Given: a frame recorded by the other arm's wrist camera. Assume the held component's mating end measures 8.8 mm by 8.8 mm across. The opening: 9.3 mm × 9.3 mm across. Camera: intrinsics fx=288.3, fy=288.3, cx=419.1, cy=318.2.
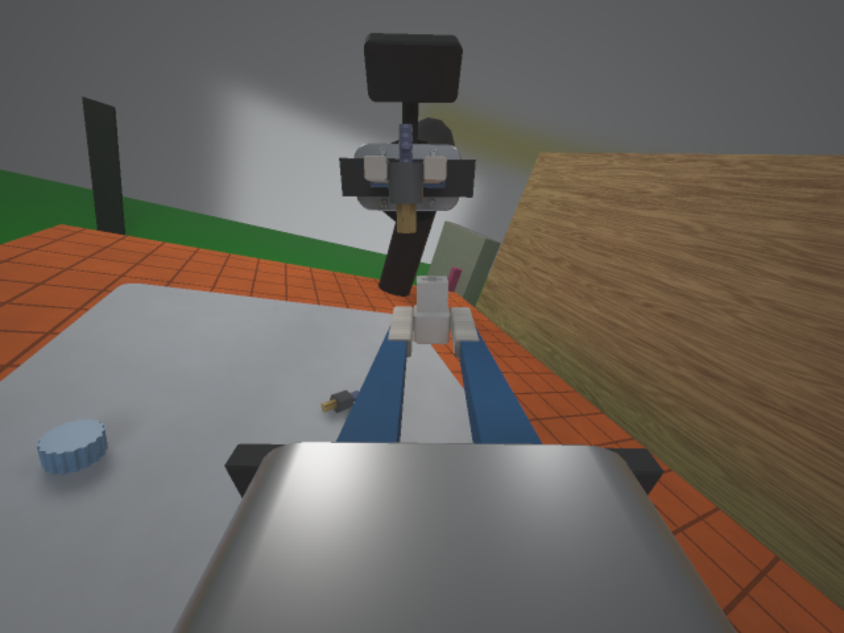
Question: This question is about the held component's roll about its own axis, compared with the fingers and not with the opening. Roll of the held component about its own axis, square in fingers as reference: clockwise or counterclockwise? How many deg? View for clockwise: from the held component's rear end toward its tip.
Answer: Can't tell exactly from this view: somewhere between 11 deg clockwise and 23 deg counterclockwise. I'd look again from closer, or from another side.

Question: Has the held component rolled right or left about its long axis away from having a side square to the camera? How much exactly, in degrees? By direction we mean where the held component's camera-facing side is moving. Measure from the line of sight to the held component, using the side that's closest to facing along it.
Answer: Can't tell exactly from this view: probably between 10 deg left and 24 deg right. A closer look or another angle would help.

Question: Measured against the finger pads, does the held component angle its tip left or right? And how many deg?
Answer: 0 deg

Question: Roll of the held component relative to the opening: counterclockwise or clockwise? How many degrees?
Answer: Can't tell exactly from this view: probably between 13 deg clockwise and 21 deg counterclockwise. A closer look or another angle would help.

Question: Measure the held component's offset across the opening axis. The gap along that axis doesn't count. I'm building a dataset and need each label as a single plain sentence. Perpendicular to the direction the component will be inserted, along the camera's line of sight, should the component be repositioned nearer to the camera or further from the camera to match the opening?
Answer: It should be repositioned nearer to the camera.

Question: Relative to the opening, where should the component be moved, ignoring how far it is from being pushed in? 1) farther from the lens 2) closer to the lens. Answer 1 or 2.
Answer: 2

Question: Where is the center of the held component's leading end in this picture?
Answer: (406,232)

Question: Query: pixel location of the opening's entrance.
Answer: (432,279)

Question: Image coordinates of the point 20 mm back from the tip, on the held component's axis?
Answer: (405,185)

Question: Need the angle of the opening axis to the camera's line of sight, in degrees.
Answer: 77

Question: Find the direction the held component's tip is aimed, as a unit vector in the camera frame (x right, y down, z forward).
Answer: [-0.01, 0.92, 0.40]

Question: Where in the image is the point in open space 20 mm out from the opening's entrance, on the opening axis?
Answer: (432,234)

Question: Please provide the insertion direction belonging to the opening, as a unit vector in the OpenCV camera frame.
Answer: [0.00, 0.93, 0.36]

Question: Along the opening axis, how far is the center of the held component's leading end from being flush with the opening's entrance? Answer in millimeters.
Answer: 20.0 mm

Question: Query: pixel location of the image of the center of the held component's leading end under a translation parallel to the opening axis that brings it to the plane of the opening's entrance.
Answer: (406,273)

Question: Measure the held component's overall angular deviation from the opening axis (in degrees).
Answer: 3
